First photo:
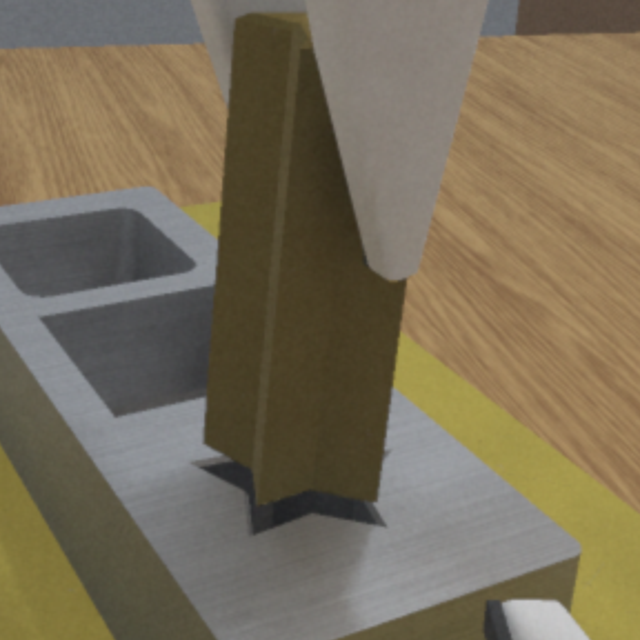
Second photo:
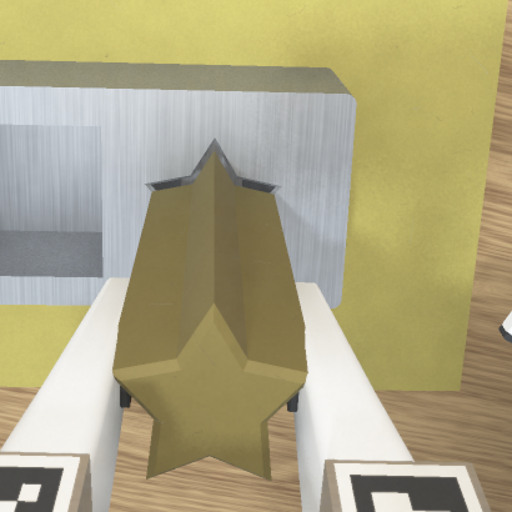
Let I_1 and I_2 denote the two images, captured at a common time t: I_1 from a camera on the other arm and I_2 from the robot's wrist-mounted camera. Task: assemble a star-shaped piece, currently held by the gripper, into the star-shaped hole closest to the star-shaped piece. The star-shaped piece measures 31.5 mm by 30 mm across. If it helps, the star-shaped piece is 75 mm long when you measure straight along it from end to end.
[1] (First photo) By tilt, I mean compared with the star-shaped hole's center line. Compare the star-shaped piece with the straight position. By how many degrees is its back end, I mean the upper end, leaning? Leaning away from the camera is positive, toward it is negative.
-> +2°

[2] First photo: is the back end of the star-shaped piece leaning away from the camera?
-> yes

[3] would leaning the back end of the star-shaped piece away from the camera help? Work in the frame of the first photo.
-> no

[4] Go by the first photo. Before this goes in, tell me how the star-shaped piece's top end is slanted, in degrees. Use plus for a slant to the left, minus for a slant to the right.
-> -2°

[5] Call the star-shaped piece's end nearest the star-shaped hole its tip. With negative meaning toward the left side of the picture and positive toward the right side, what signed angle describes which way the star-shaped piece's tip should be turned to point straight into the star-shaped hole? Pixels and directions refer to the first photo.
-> +2°

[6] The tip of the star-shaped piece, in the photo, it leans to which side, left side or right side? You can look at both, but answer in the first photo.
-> left
